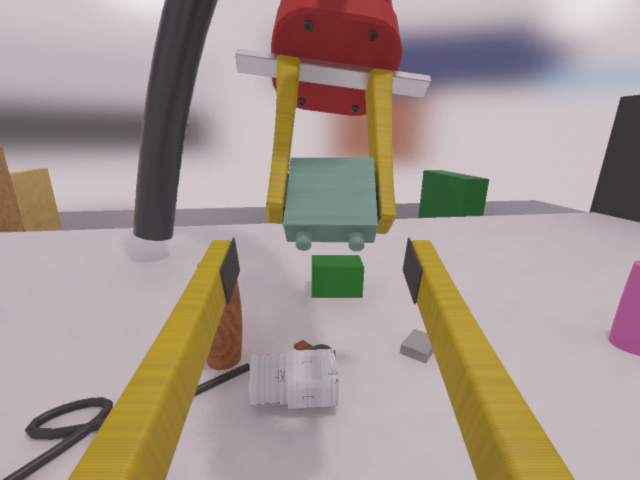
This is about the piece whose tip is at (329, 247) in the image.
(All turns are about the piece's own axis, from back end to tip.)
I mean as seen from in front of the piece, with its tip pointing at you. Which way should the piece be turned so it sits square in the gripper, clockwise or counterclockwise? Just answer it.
clockwise
